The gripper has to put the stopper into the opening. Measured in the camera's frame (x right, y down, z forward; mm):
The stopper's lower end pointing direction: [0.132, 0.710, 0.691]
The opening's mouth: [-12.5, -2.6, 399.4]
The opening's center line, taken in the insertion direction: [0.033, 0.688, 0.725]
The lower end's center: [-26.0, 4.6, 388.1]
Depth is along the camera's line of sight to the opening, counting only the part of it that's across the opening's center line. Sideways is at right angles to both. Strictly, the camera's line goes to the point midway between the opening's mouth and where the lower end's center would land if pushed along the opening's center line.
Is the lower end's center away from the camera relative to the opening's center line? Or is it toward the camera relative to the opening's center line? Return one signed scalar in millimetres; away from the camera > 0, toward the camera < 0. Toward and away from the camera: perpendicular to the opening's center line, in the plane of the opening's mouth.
-11.5

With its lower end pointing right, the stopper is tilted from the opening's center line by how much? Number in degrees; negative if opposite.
5

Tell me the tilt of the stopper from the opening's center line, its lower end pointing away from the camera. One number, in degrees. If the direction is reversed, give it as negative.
-3

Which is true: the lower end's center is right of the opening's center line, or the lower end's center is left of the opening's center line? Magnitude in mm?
left, 14.7 mm
